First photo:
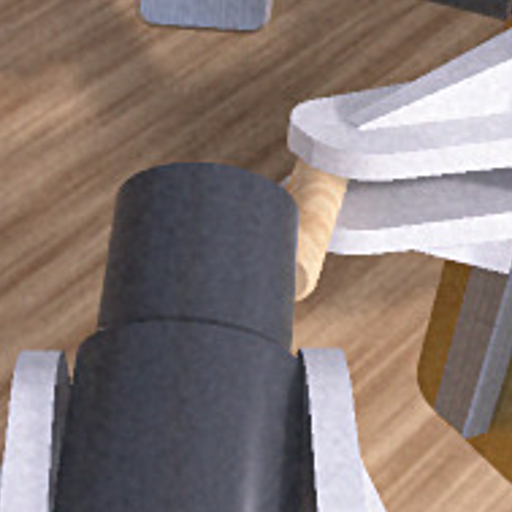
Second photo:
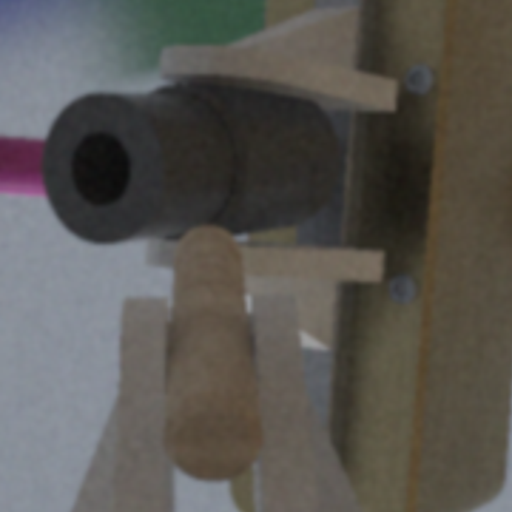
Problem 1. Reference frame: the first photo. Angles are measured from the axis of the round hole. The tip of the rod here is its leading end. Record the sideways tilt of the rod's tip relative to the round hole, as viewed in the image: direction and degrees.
Left, 10°

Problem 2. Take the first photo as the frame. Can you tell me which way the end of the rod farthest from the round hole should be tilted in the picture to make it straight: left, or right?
Left

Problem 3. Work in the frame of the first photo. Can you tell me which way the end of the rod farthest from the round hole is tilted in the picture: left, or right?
Right

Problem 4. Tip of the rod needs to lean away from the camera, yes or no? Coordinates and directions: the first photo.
Yes

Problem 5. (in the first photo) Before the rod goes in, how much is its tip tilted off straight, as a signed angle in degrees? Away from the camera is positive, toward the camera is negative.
-33°

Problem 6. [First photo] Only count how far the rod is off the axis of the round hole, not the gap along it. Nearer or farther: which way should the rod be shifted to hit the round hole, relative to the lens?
Nearer

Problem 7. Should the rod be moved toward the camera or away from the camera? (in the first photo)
toward the camera

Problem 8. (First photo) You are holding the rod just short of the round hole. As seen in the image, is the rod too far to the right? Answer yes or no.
Yes

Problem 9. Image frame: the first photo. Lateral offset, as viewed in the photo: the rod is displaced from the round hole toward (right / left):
Right
